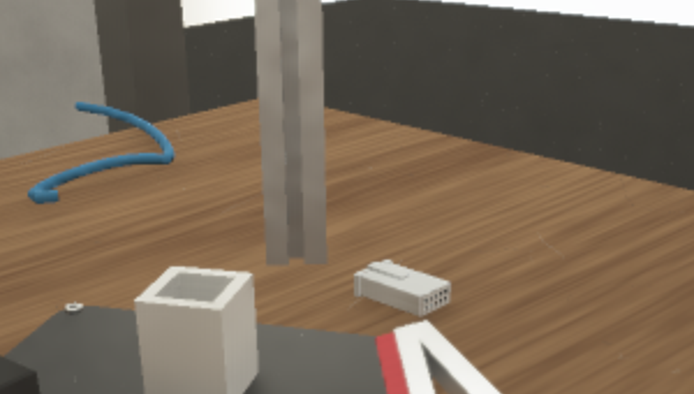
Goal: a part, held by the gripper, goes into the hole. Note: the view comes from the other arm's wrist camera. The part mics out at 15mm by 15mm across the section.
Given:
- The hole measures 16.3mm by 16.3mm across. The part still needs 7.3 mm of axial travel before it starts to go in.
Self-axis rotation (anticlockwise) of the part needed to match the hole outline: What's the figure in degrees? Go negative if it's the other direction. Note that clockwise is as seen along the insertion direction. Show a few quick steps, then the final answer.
Across its tip, its midline runs from [267, 254] to [326, 252]
Matched to the hole, that would run from [269, 251] to [325, 256]
So it's rolled about 17° anticlockwise
Answer: -17
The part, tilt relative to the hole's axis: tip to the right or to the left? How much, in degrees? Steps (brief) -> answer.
Tip at [297, 253]
50 mm back along its center line: [290, 53]
If it were straight, that would be at [290, 53]
The difference has a component of 0.0 px to the left
At about 4.29 px/mm, that's 0.0 / 4.29 = 0.0 mm
Its top leans asin(0.0 / 50) = 0° that way
Answer: 0°
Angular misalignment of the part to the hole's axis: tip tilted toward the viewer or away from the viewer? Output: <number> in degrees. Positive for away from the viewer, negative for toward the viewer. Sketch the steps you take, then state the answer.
If it were straight, the part would be seen about 68° from end-on
It's seen about 68° from end-on
Its top leans 68 - 68 = 0°
Answer: 0
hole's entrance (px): [195, 286]
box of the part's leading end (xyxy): [266, 242, 327, 265]
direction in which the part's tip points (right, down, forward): [0.05, 0.90, 0.43]
